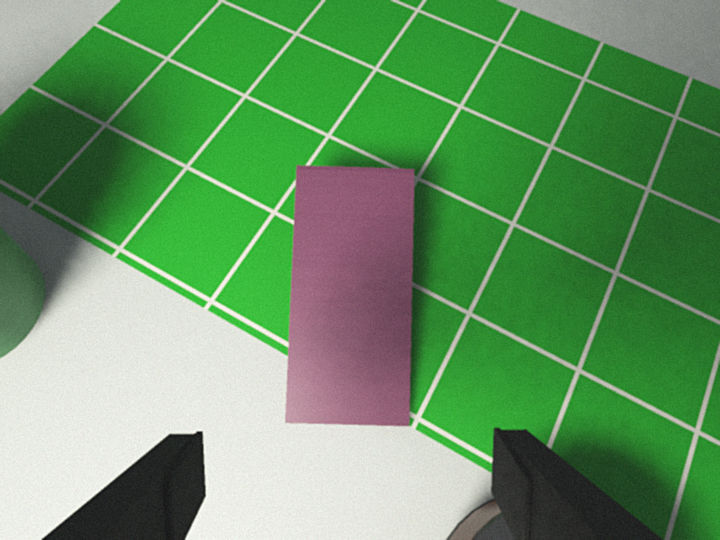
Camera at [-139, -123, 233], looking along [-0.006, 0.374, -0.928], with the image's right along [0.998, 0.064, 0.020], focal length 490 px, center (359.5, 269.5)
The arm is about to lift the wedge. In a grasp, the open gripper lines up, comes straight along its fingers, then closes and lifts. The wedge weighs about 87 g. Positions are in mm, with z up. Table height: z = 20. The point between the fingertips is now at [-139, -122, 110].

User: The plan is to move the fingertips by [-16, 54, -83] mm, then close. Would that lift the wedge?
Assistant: No.

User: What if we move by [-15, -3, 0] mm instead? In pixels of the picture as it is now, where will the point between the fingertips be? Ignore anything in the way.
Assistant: [283, 470]

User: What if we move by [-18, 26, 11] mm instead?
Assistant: [280, 335]
